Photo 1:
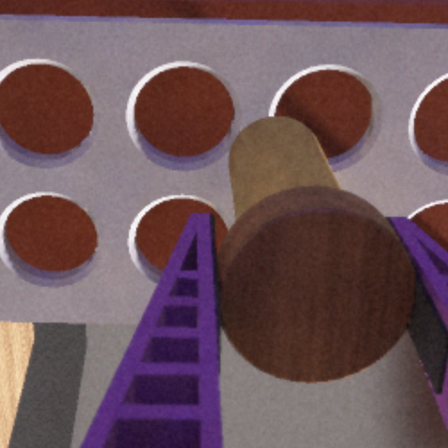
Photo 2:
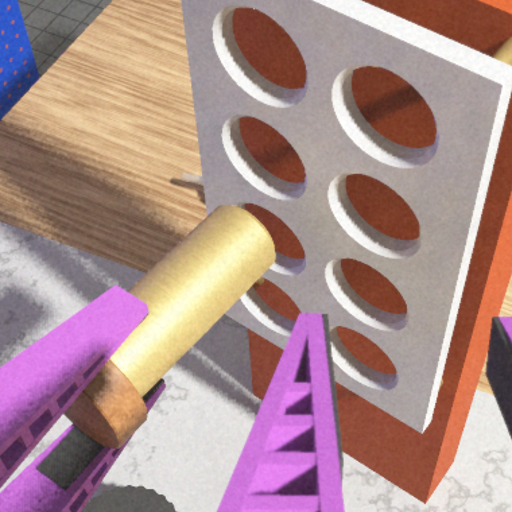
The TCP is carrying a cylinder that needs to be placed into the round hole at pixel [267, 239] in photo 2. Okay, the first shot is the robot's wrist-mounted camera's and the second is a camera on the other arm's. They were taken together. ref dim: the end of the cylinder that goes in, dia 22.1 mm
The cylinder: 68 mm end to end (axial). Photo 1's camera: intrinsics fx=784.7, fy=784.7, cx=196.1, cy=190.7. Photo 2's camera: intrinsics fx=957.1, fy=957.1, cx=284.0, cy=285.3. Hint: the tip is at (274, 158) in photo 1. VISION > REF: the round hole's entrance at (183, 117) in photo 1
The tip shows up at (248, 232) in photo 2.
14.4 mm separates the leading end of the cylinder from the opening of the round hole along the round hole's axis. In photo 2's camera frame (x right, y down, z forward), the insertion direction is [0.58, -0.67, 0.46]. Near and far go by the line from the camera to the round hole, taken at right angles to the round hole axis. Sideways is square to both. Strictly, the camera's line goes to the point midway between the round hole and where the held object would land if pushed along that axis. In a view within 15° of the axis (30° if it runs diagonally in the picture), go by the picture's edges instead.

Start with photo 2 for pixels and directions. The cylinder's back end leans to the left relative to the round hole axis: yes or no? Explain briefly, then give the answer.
Tip at (248, 232)
50 mm back along its center line: (123, 354)
If it were straight, that would be at (129, 359)
The difference has a component of 7.8 px to the left
At about 3.96 px/mm, that's 7.8 / 3.96 = 2.0 mm
Its back end leans asin(2.0 / 50) = 2° that way, so its tip points to the right
So: yes

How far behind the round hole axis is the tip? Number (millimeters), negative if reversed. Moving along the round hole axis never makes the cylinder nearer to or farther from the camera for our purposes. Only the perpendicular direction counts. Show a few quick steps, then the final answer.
Photo 2: tip at (248, 232), round hole at (267, 239)
Photo 1: tip at (274, 158), round hole at (183, 117)
Let g be the gap along the axis, d the offset away from photo 2's camera, and s the offset to the right in photo 2
s ≈ -5.4 mm
In photo 2 it looks 2.1 mm out along the axis: 0.87 g + 0.49 d + 0.01 s = 2.1
In photo 1 it looks 21.8 mm across the axis (right is positive): -0.9 d - 0.44 s = 21.8
Solving: g = 14.6 mm, d = -21.6 mm
So: -21.6
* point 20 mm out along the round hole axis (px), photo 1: (183, 146)
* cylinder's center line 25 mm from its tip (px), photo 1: (286, 198)
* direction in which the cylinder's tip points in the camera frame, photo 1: [-0.01, -0.37, 0.93]
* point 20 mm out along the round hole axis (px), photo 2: (227, 283)
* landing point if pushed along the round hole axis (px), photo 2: (278, 200)
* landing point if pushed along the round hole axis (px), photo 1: (268, 137)

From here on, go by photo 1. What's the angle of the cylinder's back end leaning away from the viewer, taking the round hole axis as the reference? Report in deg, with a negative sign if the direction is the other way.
-2

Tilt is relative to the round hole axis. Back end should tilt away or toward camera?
away

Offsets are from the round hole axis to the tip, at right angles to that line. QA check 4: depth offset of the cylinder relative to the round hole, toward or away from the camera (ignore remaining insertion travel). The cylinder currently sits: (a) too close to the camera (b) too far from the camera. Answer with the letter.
b

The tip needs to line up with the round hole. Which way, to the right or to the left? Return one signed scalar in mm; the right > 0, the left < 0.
-20.8

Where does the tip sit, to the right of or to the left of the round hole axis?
right
